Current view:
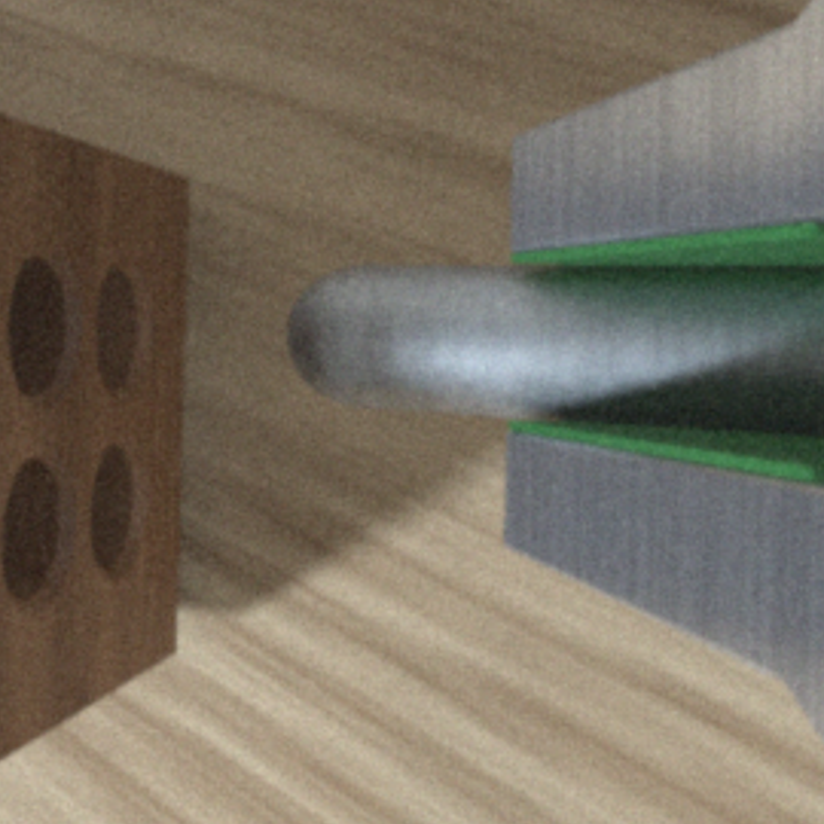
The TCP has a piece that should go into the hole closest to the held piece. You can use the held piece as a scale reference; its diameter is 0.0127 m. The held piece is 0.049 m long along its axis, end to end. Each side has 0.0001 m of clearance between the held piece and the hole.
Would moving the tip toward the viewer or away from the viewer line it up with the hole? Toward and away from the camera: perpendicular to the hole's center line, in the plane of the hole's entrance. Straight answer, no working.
away
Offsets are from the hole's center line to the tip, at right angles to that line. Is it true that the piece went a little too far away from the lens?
No
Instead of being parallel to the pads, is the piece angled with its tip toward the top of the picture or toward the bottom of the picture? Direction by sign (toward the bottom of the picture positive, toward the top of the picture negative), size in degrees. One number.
0
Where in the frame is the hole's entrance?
[125, 329]
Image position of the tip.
[290, 333]
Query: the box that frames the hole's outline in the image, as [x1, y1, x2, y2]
[100, 267, 148, 390]
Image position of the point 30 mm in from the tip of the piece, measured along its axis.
[681, 346]
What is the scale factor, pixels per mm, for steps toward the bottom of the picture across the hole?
9.6
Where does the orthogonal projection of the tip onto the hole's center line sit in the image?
[307, 335]
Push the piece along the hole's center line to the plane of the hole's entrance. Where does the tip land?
[102, 327]
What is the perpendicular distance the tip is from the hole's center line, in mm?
6.0 mm
